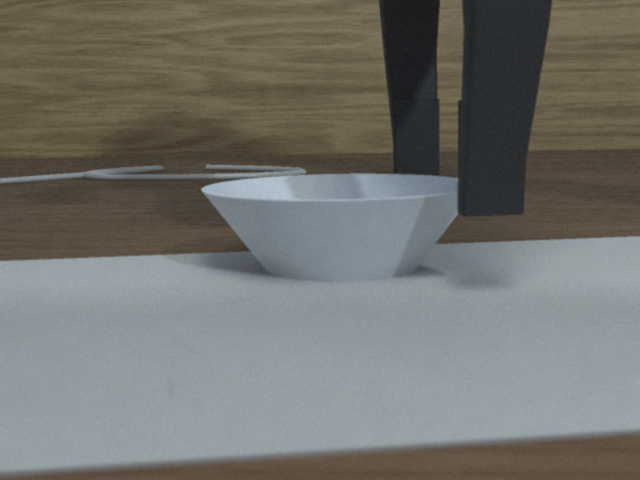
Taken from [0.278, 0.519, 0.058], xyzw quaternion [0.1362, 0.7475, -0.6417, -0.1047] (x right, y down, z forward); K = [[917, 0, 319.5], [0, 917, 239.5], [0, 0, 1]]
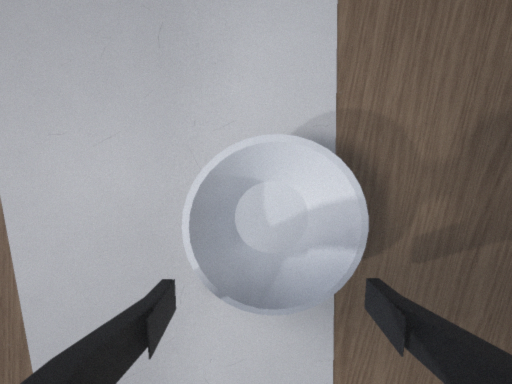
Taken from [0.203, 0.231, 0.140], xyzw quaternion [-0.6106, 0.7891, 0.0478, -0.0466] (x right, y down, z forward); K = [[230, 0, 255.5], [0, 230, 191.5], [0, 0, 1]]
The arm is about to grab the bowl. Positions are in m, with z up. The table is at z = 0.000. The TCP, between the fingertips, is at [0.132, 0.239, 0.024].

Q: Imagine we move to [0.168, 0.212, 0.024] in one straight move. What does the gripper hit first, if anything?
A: The bowl
